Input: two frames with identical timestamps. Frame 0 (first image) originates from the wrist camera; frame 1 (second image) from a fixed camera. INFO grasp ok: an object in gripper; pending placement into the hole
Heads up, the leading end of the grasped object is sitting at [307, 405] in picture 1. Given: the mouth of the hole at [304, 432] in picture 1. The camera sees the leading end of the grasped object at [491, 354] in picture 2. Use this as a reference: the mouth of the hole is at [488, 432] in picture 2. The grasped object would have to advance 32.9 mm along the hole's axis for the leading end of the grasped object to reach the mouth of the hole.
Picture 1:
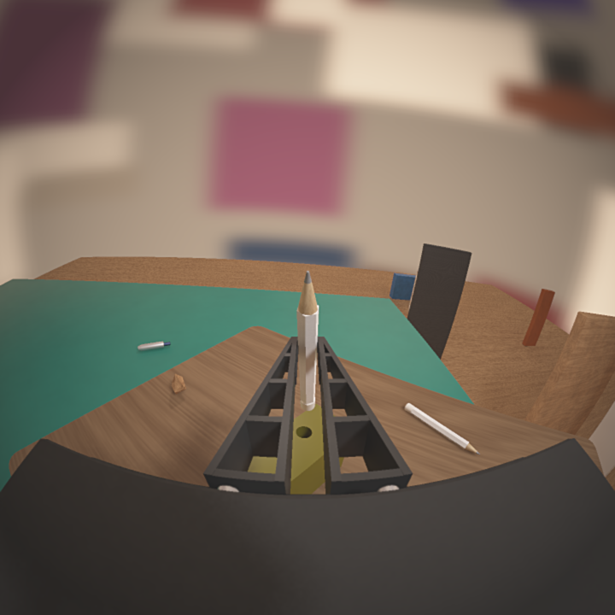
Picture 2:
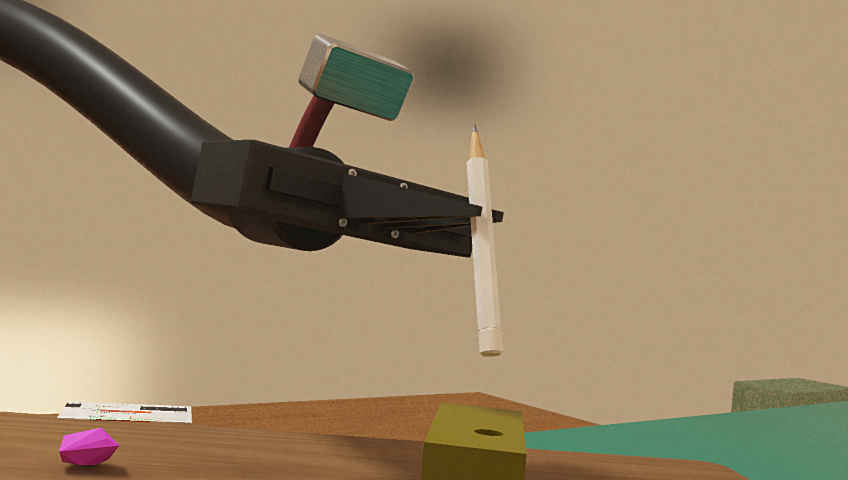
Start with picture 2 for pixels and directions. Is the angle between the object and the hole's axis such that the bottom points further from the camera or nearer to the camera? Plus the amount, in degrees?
18° nearer
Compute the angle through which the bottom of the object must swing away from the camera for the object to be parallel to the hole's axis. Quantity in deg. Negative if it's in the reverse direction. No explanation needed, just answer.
+18
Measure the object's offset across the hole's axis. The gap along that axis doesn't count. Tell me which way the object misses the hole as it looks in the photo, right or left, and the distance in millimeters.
Left, 1.9 millimeters
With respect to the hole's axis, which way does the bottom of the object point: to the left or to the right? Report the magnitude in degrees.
9° right
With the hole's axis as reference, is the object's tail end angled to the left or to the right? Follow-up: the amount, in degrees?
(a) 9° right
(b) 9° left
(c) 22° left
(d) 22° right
b
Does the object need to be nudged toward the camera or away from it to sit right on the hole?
Toward it
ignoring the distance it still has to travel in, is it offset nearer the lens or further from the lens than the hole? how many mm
further from the lens, 2.4 mm
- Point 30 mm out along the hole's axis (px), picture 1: [307, 405]
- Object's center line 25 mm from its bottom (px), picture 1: [307, 387]
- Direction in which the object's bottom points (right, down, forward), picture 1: [0.00, 0.73, 0.68]
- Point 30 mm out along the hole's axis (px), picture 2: [495, 362]
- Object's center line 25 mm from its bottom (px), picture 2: [487, 298]
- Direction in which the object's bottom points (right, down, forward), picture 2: [0.05, 0.94, -0.33]
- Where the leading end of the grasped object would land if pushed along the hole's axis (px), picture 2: [484, 430]
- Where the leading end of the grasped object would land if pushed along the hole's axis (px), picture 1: [303, 435]
